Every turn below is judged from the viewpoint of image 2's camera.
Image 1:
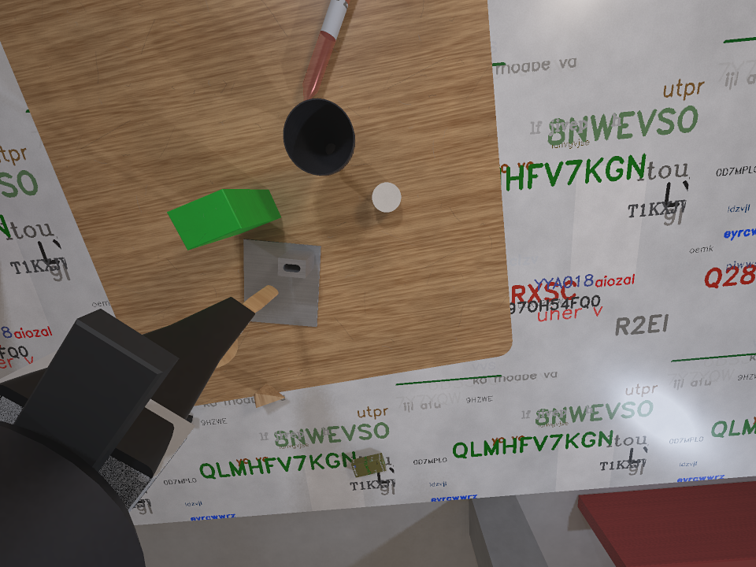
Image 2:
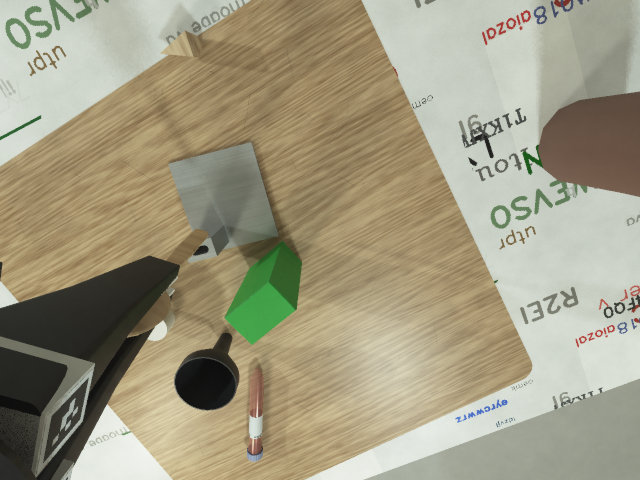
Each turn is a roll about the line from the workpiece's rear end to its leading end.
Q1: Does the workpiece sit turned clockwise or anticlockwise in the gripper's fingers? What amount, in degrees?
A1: 0°
